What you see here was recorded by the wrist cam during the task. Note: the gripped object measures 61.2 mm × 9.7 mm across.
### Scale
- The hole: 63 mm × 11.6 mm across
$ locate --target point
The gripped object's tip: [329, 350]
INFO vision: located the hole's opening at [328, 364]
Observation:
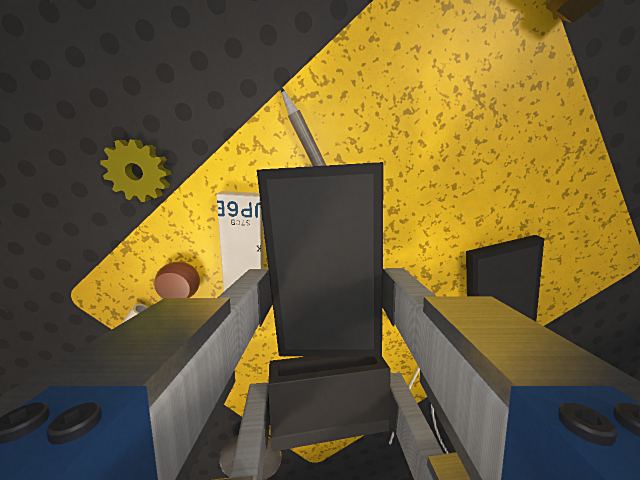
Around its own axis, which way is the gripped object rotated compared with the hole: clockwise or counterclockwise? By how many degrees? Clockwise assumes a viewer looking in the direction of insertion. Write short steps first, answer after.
Across its tip, its midline runs from [280, 350] to [381, 350]
Matched to the hole, that would run from [278, 359] to [377, 342]
So it's rolled about 14° clockwise
So: Clockwise, 14°
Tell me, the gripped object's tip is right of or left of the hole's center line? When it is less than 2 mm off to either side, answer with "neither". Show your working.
Tip at [329, 350], hole at [328, 364]
Gap along the axis ≈ 12.8 mm
Pushed straight in, it lands at [329, 370]
Its miss has a component of 1.6 px right
Scale that way ≈ 1.61 px/mm
Offset = 1.6 / 1.61 = 1.0 mm
So: neither
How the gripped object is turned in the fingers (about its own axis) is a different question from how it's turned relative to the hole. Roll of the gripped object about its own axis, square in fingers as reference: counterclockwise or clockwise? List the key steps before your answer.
Across its tip, its midline runs from [280, 350] to [381, 350]
Square in the fingers, that would run from [279, 352] to [380, 348]
So it's rolled about 3° clockwise
So: Clockwise
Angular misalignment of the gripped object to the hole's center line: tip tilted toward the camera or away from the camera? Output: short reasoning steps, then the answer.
If it were straight, the gripped object would be seen about 58° from end-on
It's seen about 51° from end-on
Its back end leans 58 - 51 = 7° toward the camera, so its tip points away from the camera
So: Away
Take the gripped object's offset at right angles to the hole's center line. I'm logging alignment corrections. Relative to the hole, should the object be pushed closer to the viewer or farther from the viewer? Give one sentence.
It should be pushed farther from the viewer.
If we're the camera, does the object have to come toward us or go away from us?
away from us
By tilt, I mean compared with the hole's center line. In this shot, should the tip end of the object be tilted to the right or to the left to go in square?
It should be tilted to the left.
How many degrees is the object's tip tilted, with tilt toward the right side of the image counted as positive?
2°
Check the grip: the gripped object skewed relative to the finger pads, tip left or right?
Right
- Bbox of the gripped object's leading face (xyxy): [278, 345, 382, 356]
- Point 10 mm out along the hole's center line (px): [328, 349]
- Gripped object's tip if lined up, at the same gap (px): [328, 345]
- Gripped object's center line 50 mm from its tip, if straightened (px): [329, 270]
